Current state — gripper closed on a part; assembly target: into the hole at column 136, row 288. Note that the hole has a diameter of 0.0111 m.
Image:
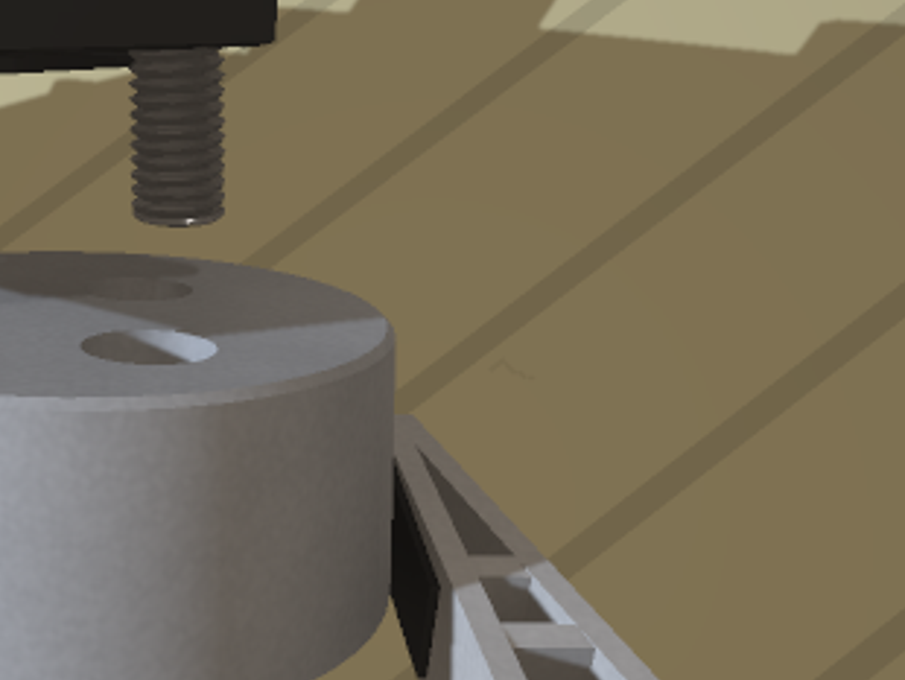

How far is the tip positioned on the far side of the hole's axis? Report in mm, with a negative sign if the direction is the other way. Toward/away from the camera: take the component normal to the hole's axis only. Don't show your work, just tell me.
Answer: +7.8

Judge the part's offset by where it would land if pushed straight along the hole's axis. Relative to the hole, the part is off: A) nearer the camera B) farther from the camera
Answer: B

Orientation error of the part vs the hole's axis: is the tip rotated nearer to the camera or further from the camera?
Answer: Further

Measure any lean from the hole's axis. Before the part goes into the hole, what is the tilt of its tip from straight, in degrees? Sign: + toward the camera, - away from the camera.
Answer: -7°

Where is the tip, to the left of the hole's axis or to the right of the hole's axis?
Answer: Right

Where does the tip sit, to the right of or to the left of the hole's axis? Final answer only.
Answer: Right

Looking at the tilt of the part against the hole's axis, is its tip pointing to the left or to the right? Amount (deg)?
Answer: 1 deg right
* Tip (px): (178, 214)
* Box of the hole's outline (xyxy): [81, 277, 193, 301]
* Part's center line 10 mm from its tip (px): (177, 121)
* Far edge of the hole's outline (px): (137, 277)
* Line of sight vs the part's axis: 74 deg

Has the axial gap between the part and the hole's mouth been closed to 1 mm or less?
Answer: No
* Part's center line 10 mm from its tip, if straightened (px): (179, 119)
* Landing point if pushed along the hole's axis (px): (177, 274)
